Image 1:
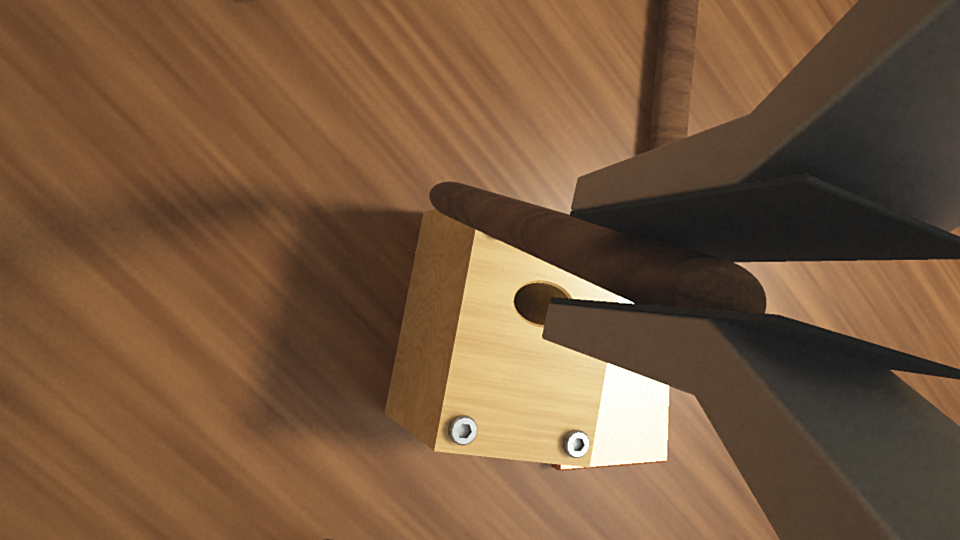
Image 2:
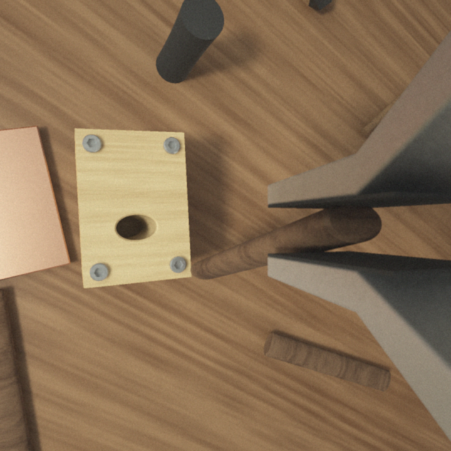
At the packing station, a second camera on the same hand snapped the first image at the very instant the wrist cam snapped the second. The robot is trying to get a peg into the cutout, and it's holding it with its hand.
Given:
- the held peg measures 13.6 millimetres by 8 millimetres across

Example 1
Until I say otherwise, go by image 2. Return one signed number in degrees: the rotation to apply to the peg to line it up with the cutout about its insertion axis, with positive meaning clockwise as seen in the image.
-3
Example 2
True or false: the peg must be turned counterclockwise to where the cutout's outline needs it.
True
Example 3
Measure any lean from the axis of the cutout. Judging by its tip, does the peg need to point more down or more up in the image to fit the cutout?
up
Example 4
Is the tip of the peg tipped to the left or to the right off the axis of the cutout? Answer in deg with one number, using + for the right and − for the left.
0
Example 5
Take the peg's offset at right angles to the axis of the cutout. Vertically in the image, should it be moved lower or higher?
Higher
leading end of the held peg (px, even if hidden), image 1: (456, 200)
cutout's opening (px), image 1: (543, 304)
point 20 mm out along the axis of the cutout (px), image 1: (588, 308)
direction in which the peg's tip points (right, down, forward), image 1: [-0.33, -0.20, 0.92]
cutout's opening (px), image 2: (136, 227)
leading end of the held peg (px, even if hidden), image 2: (205, 269)
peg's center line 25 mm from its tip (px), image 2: (228, 262)
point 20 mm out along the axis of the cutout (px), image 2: (145, 227)
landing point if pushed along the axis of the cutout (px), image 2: (205, 269)
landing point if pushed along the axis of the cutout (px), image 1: (455, 200)
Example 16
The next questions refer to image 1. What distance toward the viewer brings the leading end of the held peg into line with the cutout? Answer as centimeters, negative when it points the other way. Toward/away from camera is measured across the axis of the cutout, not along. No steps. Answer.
-2.10
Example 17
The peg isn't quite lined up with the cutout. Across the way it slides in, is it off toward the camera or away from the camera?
toward
